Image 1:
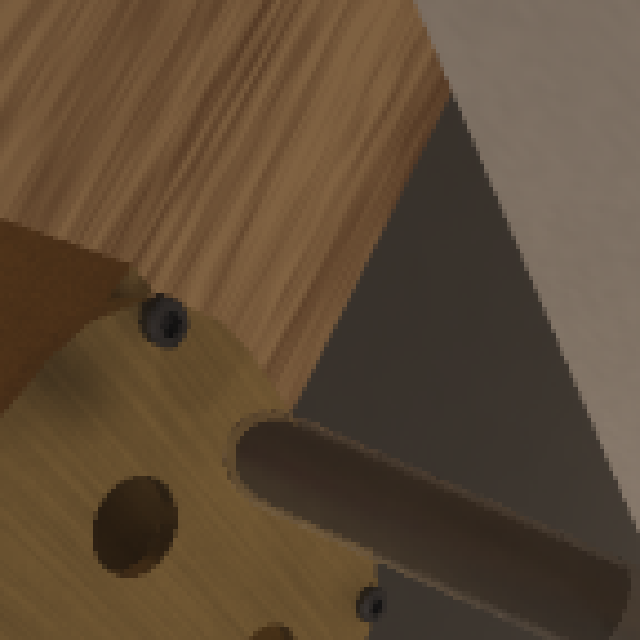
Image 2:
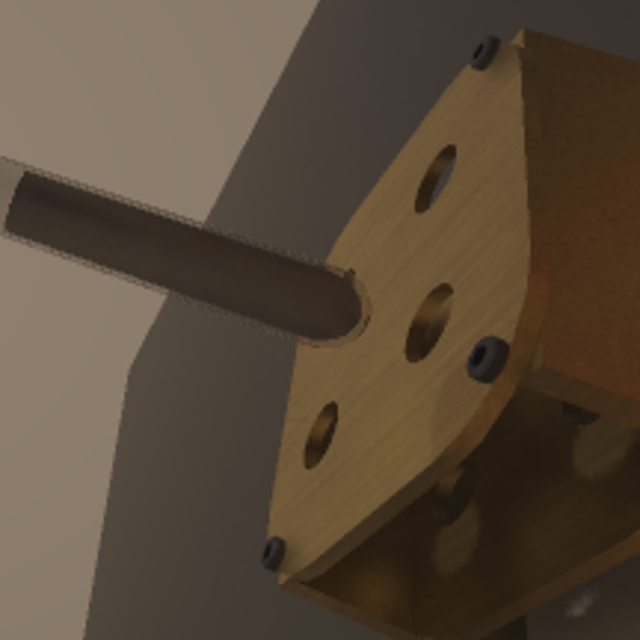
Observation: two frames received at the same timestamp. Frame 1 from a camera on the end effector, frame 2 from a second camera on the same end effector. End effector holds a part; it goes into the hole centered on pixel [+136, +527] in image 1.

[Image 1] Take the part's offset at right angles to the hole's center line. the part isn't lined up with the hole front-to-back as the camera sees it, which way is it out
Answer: forward, toward the camera

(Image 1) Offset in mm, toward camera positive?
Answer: 1.6 mm

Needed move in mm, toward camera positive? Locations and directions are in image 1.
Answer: -1.6 mm

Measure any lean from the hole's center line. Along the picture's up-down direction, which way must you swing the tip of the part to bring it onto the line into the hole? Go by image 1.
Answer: Downward

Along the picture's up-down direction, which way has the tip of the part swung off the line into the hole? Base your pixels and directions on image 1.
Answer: Upward

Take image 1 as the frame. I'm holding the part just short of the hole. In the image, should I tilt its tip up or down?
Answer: Down

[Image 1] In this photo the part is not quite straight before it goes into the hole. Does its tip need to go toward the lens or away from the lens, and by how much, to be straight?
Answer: Away from the lens, 3°

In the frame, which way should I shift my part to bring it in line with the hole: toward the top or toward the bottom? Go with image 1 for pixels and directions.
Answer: bottom

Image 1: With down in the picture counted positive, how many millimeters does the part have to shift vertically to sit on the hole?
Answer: 10.0 mm

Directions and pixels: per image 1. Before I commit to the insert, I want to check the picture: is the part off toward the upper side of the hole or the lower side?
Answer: It's off toward the upper side in the picture.
